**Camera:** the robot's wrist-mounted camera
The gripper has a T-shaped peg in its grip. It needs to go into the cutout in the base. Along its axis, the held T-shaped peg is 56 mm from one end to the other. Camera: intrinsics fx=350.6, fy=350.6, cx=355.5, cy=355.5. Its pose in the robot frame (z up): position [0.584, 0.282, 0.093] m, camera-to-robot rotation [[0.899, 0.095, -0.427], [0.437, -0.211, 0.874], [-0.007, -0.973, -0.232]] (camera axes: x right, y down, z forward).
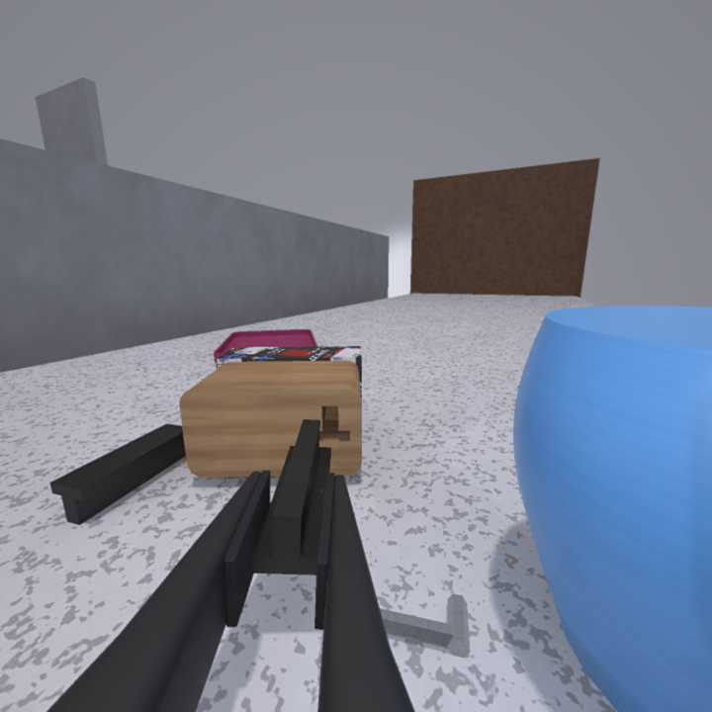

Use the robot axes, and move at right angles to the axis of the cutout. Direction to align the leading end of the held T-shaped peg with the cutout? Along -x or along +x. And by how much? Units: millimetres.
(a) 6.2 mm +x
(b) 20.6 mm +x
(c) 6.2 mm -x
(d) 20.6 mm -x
a
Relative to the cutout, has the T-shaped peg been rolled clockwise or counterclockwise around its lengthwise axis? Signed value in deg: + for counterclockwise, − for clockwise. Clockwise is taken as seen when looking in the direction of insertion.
-4
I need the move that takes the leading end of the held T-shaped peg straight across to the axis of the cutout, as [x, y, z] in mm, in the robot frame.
[6.2, 3.2, 0.7]
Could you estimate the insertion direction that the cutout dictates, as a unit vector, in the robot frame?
[-0.45, 0.89, 0.00]
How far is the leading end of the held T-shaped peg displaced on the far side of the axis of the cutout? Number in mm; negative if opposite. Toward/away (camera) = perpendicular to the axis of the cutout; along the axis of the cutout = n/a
2.1
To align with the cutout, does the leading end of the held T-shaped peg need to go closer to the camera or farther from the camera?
Closer
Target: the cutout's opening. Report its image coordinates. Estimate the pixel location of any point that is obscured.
[330, 424]
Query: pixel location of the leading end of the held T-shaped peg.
[311, 438]
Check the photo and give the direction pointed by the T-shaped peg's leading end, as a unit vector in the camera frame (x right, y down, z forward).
[-0.02, -0.23, 0.97]
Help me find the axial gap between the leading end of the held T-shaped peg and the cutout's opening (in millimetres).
11.9
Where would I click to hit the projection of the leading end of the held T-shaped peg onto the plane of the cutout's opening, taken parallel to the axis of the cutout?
[314, 425]
